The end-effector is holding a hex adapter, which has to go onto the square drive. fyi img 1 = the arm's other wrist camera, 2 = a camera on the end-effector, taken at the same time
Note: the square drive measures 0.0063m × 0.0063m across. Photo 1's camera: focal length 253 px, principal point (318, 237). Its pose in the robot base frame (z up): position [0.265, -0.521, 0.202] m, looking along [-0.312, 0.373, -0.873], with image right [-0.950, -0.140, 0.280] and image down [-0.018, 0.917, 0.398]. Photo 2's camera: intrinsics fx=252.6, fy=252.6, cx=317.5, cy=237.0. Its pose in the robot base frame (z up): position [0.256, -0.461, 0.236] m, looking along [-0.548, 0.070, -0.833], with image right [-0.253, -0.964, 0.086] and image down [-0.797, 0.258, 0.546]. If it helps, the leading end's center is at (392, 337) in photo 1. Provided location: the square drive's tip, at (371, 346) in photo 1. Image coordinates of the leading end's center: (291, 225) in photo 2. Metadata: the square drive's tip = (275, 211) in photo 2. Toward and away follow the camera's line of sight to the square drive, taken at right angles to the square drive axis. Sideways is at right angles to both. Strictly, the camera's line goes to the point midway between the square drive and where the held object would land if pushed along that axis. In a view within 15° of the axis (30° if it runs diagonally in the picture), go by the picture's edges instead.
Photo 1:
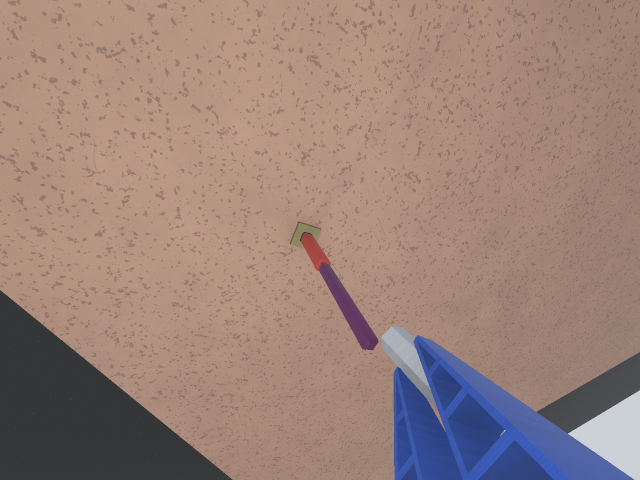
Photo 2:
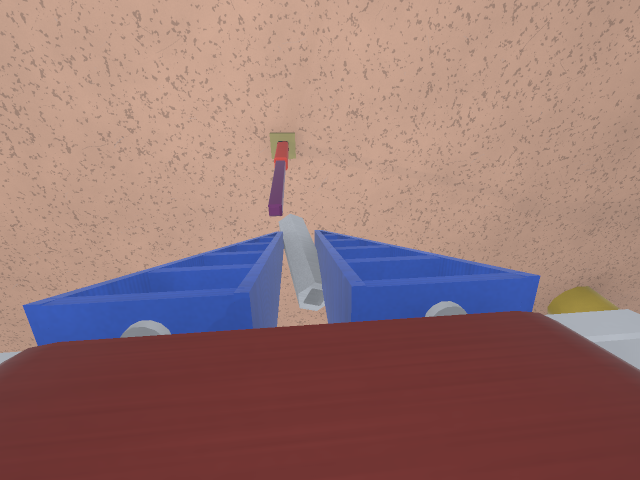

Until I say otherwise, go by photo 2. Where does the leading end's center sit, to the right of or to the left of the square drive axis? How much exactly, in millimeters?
7.9 mm right

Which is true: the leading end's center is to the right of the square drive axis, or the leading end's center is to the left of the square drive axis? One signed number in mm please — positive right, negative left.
7.9

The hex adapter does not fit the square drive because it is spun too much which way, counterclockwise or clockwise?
clockwise

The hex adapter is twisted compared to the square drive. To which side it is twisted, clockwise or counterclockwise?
Clockwise

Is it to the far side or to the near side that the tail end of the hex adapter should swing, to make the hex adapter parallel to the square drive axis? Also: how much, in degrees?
1° to the far side

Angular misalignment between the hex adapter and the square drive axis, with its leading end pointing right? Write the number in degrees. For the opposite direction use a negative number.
-10

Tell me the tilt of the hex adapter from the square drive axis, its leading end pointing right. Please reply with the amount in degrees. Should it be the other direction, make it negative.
-10

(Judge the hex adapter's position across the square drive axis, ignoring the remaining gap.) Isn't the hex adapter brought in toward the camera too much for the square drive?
No

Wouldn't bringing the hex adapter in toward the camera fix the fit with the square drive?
Yes
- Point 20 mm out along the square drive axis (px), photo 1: (396, 387)
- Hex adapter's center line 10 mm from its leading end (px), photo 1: (407, 352)
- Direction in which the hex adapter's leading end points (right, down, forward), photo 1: [-0.34, -0.24, 0.91]
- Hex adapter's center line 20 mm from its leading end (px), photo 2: (299, 248)
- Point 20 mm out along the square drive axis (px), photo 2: (272, 234)
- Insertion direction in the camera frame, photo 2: [-0.09, -0.55, 0.83]
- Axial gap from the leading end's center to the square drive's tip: 1.1 mm
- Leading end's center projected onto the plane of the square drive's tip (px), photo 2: (291, 224)
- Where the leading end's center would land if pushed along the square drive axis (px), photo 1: (391, 336)

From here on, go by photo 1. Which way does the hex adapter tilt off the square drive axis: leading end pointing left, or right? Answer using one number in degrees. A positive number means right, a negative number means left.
-8

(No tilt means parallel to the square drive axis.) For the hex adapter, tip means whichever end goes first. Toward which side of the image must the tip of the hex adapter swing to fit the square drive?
Right

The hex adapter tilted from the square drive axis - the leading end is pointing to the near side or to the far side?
Far side

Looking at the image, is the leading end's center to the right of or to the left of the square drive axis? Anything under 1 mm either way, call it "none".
Right
